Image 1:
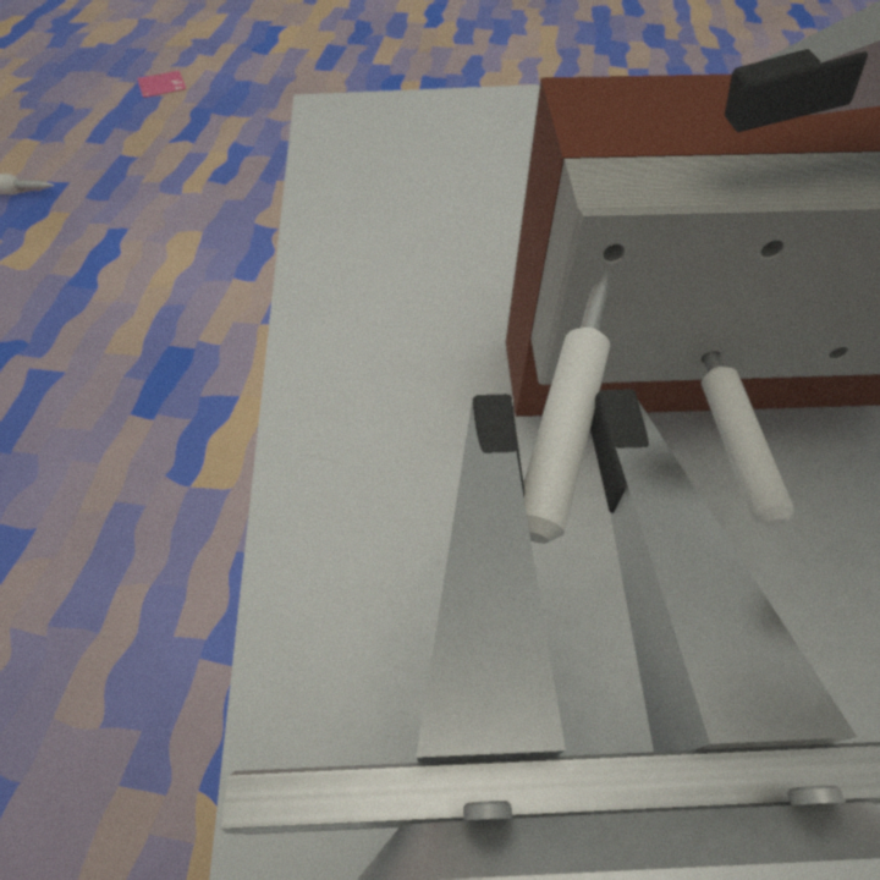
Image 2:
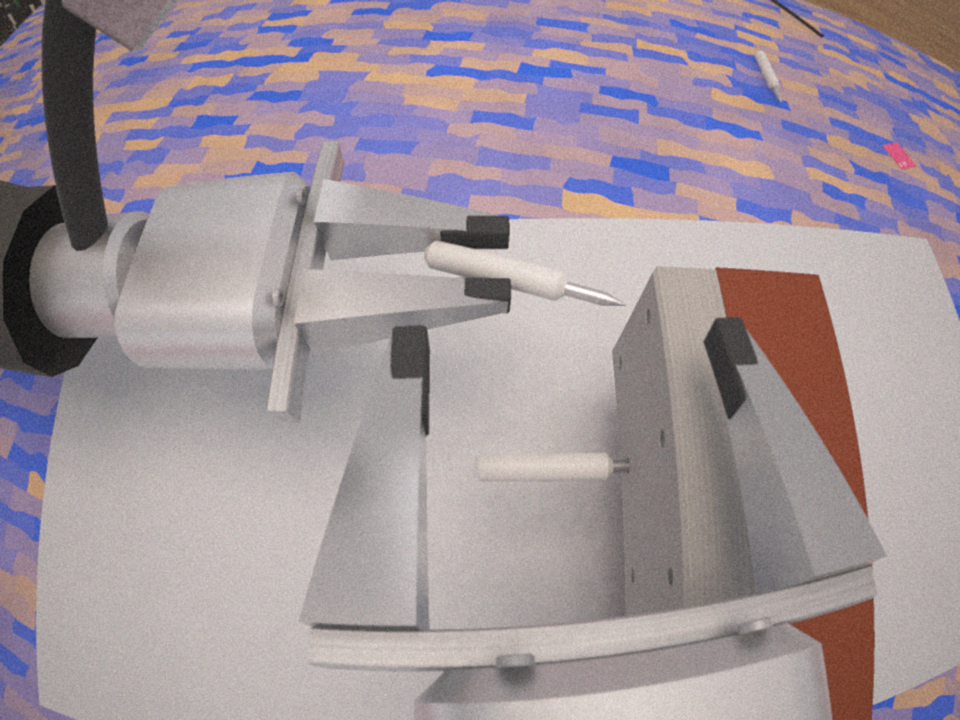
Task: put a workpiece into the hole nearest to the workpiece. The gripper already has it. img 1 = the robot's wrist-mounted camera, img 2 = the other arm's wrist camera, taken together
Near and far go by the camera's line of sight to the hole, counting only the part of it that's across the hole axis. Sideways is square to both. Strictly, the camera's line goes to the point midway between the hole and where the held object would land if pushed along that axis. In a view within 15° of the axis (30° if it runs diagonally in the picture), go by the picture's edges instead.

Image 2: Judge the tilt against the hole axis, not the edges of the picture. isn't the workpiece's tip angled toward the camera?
yes
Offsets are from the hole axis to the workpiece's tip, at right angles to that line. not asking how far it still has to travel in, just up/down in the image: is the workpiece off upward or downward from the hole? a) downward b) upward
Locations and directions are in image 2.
b
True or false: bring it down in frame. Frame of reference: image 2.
True
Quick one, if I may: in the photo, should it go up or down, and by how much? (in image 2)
Down, 2.8 mm
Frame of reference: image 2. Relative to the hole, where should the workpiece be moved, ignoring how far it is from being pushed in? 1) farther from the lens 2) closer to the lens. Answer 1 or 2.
2
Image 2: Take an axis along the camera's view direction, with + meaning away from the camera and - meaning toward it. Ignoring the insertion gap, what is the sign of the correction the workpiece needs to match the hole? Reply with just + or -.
-
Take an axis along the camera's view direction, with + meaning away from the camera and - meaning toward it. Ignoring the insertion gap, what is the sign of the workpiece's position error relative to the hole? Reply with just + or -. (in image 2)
+
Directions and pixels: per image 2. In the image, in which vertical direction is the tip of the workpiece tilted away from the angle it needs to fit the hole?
Down
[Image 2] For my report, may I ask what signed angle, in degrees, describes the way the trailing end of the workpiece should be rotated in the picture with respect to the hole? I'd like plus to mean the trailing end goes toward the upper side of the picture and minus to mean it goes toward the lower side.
-14.8°
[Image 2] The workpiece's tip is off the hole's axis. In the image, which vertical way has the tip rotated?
Down
